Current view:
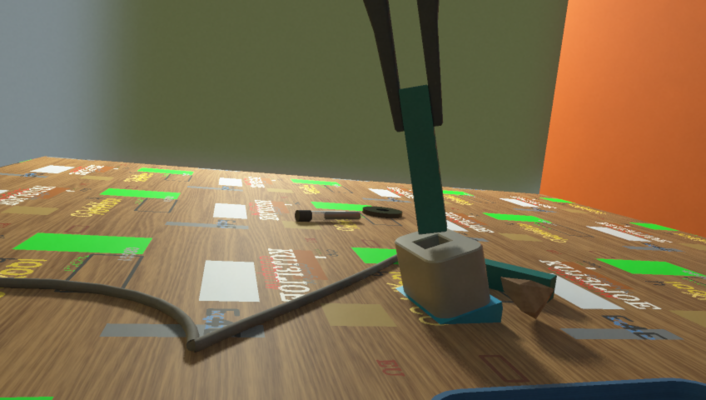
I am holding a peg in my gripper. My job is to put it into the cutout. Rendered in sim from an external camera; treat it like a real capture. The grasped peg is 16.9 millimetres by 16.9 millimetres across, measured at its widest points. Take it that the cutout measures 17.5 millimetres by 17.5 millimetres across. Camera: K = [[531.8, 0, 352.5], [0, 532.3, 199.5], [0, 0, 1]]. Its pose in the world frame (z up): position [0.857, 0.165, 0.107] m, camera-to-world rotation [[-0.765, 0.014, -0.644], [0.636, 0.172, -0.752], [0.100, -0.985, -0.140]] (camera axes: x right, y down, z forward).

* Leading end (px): x=433, y=230
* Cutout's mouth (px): x=431, y=241
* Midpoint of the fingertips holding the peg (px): x=419, y=128
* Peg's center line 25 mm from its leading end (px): x=427, y=190
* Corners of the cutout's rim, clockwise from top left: x=413, y=241, x=437, y=234, x=451, y=240, x=425, y=248
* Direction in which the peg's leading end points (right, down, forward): [0.15, 0.98, 0.10]
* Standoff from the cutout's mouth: 8.4 mm
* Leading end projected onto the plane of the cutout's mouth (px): x=435, y=243
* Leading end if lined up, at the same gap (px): x=429, y=228

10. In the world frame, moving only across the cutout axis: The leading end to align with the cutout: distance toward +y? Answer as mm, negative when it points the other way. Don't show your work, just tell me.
-5.1

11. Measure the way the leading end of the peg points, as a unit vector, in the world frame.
[-0.16, 0.19, -0.97]

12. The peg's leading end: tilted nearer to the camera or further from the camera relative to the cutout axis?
Nearer

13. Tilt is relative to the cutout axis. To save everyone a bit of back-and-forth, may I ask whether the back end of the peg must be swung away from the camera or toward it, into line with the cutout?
Toward

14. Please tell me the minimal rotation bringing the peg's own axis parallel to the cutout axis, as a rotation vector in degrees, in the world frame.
[-4, 7, 2]

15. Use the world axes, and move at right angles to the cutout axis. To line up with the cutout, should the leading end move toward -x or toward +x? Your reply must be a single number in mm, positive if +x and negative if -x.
-2.5

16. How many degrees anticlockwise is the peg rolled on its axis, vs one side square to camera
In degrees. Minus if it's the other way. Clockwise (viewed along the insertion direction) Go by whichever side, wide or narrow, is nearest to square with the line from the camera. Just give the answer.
-4

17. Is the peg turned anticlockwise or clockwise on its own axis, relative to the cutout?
Clockwise

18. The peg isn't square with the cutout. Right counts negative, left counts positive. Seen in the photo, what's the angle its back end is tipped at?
-2°

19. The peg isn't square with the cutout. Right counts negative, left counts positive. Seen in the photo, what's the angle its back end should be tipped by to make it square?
2°

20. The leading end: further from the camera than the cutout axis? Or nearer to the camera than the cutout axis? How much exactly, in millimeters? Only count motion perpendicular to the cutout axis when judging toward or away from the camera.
5.4 mm nearer

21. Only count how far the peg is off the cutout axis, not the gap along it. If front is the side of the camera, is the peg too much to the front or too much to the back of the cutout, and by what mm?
Too much to the front, 5.4 mm.
